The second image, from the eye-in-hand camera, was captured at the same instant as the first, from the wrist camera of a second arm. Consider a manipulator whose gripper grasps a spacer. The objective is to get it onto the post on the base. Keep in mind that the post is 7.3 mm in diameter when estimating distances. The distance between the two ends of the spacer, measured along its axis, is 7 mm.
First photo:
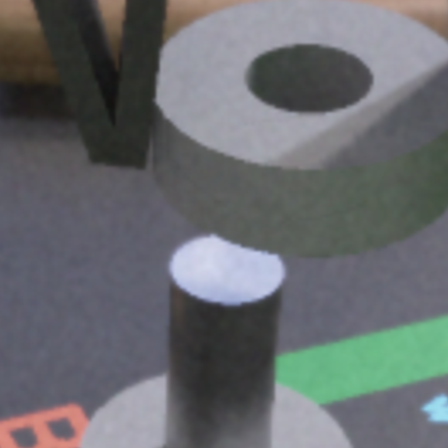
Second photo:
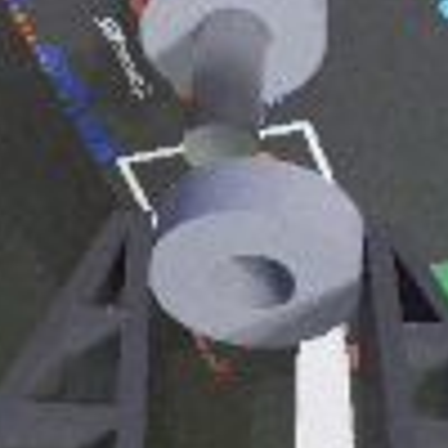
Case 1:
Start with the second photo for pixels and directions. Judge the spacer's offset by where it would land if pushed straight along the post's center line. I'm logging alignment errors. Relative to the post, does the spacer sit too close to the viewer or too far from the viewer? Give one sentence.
It sits too far from the viewer.

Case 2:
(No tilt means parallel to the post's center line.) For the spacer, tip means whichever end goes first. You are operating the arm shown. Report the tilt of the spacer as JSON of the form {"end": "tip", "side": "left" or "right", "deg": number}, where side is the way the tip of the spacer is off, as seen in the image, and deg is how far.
{"end": "tip", "side": "right", "deg": 2}

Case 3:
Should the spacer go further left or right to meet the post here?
left

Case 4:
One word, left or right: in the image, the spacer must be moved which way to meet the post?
left
